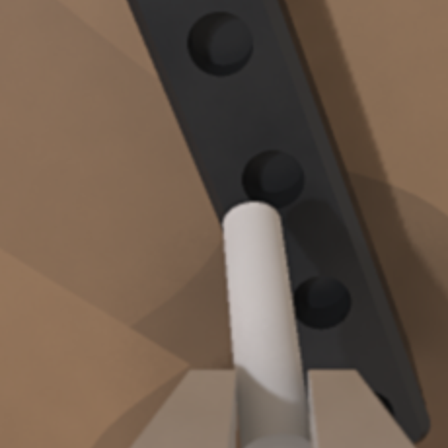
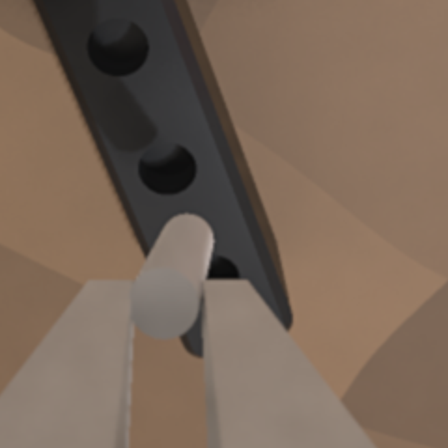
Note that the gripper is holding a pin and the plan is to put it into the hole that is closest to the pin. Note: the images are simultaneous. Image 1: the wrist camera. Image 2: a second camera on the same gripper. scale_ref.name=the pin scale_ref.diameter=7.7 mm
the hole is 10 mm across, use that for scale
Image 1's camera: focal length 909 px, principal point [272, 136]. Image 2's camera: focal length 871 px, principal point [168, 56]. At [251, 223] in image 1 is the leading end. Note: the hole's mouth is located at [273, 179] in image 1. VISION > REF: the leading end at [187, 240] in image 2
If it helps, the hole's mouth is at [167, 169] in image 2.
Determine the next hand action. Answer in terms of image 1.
Tilt the pin's back end 6 degrees left and 21 degrees closer to the camera, pivoting on its leading end. Shift the pin 3.0 mm right and 1.3 mm farther from the camera. Then push it straight in.
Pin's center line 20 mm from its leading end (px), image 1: [265, 341]
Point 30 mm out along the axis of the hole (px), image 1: [273, 265]
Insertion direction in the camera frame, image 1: [0.00, -0.31, 0.95]
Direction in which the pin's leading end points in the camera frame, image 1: [-0.10, -0.63, 0.77]
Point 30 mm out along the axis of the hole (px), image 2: [167, 270]
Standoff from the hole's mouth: 20.0 mm
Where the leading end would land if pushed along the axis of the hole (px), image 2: [184, 176]
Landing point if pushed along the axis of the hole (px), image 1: [254, 171]
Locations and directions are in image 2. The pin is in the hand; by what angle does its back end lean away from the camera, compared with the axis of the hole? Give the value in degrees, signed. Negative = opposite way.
-21
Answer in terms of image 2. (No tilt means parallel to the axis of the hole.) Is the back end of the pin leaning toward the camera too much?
Yes
